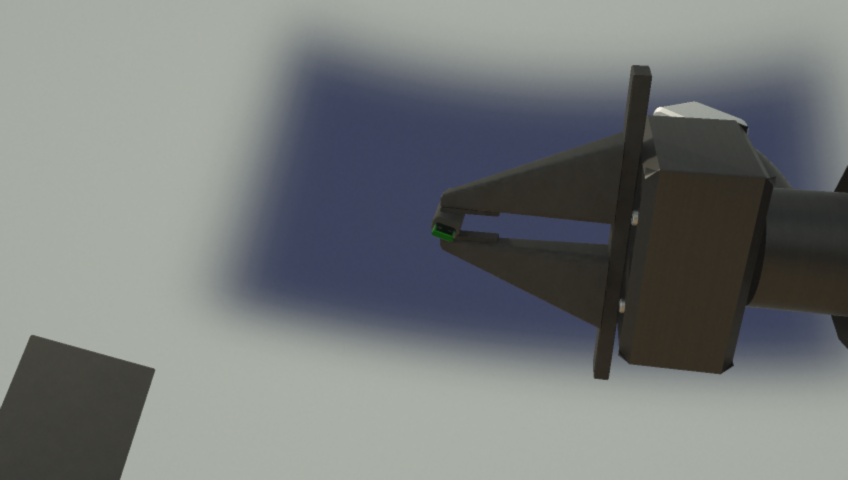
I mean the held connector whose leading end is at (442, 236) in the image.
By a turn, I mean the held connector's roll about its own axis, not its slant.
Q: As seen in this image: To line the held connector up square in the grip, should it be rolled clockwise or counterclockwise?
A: counterclockwise
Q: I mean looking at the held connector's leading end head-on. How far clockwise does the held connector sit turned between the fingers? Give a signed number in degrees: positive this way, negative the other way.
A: 16
